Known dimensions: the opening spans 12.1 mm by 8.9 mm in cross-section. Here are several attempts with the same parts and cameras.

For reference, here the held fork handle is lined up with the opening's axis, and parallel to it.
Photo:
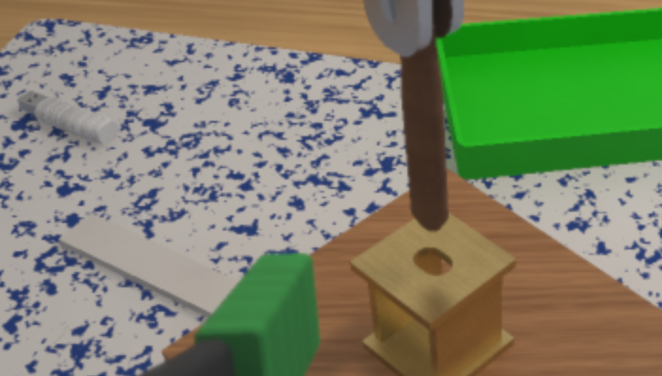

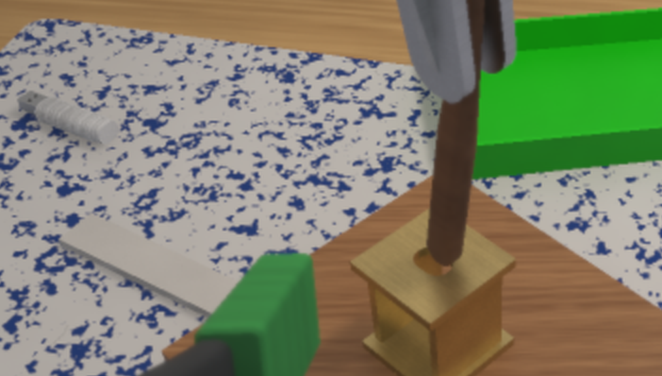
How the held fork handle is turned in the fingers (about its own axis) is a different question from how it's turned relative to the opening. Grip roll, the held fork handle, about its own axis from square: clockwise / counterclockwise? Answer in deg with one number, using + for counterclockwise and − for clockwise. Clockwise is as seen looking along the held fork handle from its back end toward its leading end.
-1

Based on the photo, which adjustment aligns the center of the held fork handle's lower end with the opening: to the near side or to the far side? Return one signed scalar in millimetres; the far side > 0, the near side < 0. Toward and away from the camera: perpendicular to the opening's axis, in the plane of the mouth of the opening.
0

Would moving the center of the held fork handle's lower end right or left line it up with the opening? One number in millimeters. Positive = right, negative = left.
-3

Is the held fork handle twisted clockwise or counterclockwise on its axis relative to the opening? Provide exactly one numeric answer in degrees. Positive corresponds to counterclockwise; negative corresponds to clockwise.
0

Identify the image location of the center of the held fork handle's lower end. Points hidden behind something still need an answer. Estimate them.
x=443, y=258

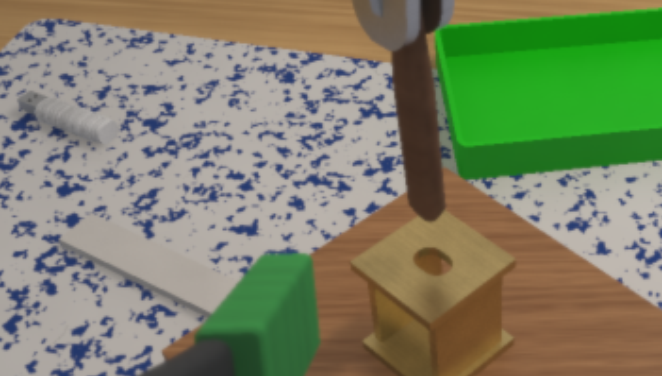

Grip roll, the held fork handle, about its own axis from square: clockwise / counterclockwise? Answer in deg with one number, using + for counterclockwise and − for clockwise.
0

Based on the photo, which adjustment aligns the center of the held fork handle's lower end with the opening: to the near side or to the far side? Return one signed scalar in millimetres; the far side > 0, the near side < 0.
-4

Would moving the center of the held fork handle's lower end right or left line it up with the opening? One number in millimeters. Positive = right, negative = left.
0

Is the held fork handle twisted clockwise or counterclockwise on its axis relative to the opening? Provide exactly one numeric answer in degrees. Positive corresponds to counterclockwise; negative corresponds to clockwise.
0

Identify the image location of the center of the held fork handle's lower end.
x=428, y=214

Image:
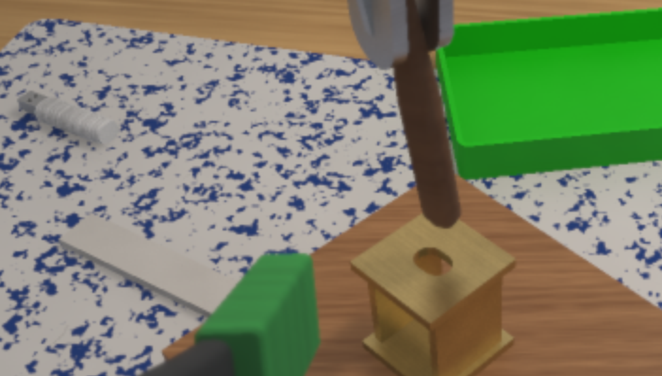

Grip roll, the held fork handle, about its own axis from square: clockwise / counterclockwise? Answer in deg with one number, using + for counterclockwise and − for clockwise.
+27

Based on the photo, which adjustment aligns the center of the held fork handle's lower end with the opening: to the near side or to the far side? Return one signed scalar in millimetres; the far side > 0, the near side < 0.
-3

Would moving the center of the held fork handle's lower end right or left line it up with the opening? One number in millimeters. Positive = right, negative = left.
-4

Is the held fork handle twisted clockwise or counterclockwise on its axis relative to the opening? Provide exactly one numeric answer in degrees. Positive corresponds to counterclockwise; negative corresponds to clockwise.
+18

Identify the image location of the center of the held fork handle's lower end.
x=443, y=221

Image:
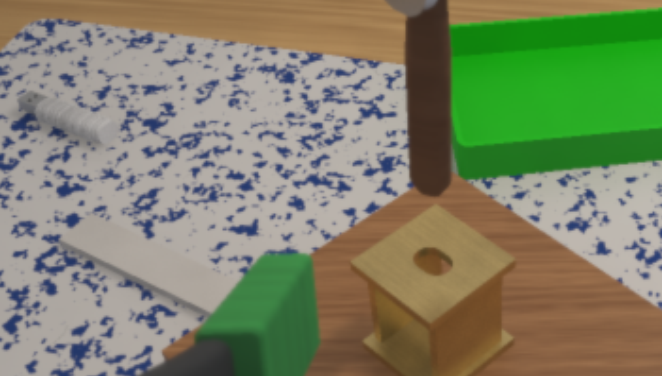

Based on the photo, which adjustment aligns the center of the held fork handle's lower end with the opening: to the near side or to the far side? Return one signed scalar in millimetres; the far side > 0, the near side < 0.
-3

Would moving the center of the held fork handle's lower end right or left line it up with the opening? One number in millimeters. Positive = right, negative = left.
-1

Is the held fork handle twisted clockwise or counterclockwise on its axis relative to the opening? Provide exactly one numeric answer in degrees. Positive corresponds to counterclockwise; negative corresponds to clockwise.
+28

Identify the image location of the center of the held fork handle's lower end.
x=430, y=189

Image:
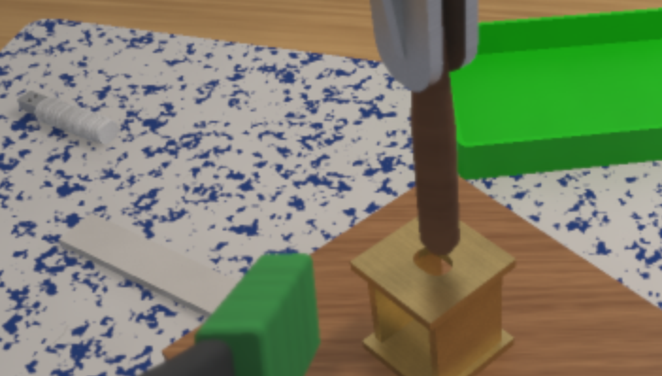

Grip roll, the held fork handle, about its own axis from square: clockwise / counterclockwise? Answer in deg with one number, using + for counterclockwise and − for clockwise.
+32

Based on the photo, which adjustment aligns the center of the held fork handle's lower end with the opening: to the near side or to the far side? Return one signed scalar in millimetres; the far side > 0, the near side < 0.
+1

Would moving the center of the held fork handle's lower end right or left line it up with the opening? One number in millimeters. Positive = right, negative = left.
-2

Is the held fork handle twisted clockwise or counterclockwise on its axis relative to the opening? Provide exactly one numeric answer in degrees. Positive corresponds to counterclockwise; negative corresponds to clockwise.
+32

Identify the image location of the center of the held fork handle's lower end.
x=440, y=248

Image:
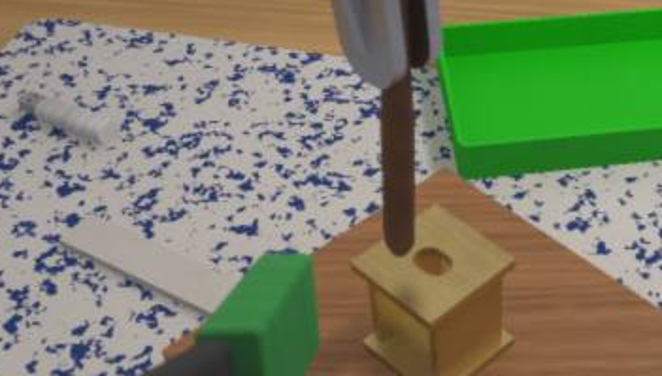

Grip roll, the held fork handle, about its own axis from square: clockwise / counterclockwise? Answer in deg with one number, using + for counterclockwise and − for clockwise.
-32

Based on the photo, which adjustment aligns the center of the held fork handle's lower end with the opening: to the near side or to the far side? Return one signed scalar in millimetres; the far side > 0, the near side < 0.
+3

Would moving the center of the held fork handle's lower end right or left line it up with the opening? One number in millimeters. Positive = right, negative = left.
+9

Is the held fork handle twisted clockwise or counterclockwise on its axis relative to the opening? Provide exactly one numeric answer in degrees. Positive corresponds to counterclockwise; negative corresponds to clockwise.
-32

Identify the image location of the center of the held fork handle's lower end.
x=399, y=247

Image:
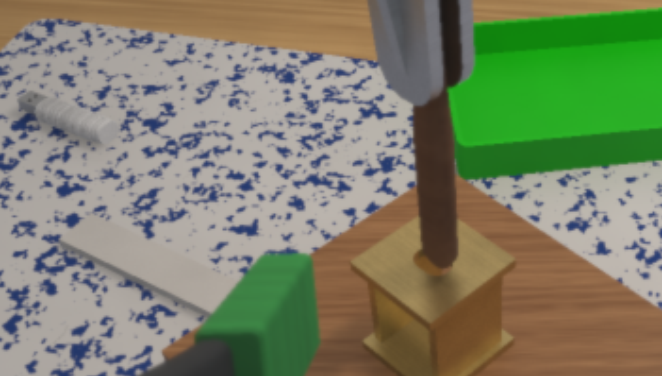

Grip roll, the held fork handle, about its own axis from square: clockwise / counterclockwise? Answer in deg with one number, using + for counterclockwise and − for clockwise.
0

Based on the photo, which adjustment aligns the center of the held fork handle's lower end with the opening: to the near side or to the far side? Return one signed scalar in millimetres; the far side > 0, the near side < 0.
+3

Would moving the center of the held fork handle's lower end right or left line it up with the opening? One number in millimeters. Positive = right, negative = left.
-2

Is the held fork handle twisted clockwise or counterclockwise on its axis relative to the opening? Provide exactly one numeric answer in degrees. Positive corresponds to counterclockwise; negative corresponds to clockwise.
0

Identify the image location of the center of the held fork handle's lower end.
x=440, y=260
